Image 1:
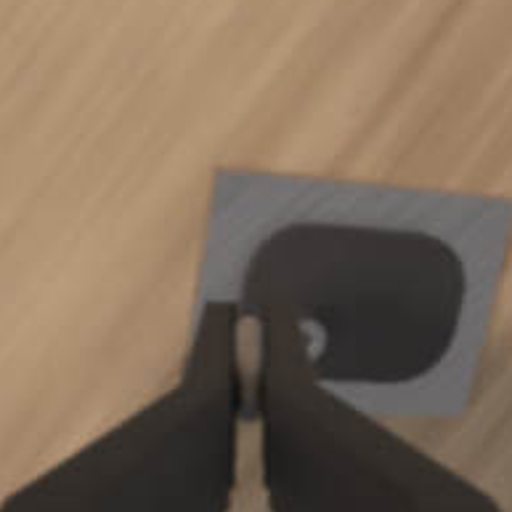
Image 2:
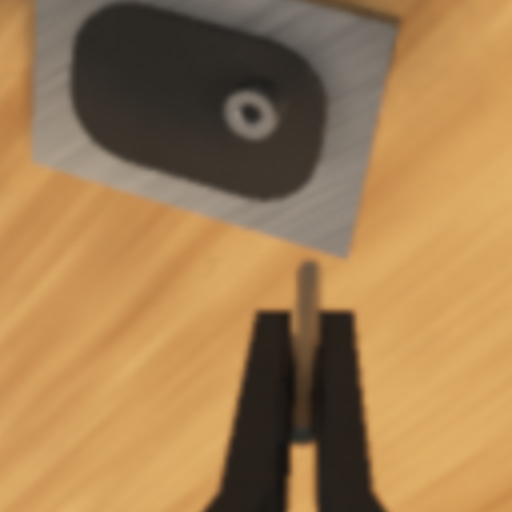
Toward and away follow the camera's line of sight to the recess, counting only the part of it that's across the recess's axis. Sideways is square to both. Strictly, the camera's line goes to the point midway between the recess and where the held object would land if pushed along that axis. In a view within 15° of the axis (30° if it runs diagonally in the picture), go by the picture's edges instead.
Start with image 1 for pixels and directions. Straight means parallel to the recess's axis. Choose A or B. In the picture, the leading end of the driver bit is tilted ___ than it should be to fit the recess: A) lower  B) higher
A

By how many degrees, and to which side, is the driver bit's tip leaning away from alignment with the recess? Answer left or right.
15 degrees, right

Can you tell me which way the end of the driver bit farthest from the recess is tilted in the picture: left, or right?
Left

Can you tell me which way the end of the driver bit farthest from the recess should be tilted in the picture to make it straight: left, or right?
Right

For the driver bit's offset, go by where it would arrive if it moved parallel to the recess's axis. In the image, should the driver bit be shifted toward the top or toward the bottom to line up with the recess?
Toward the bottom

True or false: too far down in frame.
False

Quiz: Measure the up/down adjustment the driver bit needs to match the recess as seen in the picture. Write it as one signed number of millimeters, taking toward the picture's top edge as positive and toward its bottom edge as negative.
-13.1 mm

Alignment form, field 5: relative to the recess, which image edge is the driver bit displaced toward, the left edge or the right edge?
Left edge
